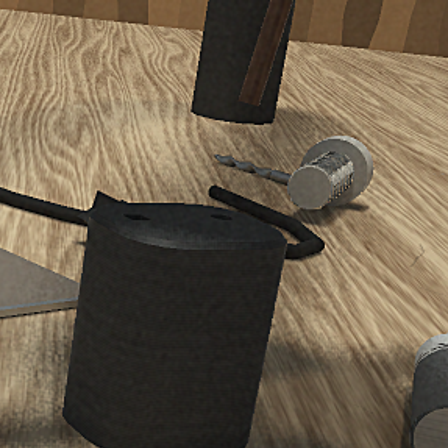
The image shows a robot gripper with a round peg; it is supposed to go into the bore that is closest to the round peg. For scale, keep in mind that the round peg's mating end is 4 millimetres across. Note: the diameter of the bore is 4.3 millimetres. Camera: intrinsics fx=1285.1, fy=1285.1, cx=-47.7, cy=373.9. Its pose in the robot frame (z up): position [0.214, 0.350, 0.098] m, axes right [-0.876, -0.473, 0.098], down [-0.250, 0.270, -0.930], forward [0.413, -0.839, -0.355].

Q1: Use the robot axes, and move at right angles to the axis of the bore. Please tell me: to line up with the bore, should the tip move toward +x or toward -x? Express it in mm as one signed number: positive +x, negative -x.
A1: 1.2
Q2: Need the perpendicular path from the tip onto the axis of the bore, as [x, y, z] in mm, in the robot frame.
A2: [1.2, 0.1, 0.0]
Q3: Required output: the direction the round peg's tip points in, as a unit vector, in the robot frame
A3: [0.10, 0.15, -0.98]
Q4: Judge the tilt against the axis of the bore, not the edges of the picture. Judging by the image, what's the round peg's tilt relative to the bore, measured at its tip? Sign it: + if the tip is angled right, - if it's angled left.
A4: -8°
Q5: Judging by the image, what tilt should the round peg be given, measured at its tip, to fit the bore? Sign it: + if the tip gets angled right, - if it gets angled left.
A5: 8°
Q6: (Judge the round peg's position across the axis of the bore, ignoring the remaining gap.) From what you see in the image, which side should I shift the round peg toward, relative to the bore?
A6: The left
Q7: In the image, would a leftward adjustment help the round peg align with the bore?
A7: Yes
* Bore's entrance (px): [221, 217]
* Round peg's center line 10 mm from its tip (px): [265, 50]
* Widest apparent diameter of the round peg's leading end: 21 px
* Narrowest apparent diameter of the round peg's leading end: 0 px
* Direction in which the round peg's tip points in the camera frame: [-0.26, 0.93, 0.26]
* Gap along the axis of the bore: 22.3 mm
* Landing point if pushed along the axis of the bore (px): [227, 218]
